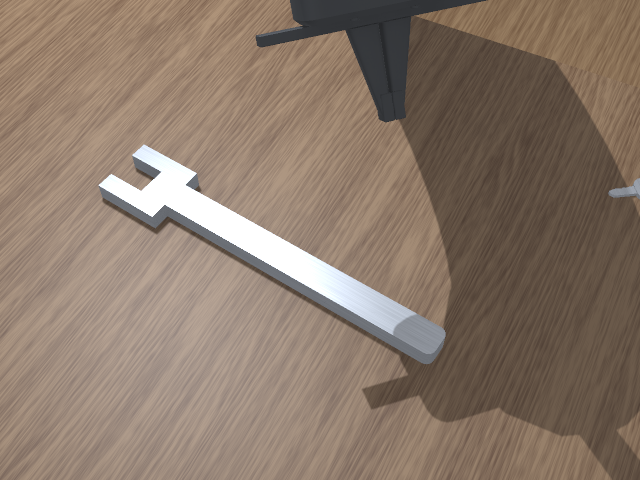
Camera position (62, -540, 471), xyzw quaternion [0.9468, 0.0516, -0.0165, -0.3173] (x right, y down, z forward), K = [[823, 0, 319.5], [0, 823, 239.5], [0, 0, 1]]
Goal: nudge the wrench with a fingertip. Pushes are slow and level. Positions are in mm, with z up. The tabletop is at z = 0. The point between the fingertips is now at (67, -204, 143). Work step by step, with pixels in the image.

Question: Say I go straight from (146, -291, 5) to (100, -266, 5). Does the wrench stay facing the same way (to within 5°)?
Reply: Center of mass: (254, 244)
Path: (495, 383) to (423, 342)
The line of the push goes through the center of mass.
That leaves almost no lever to turn it.
Answer: Yes
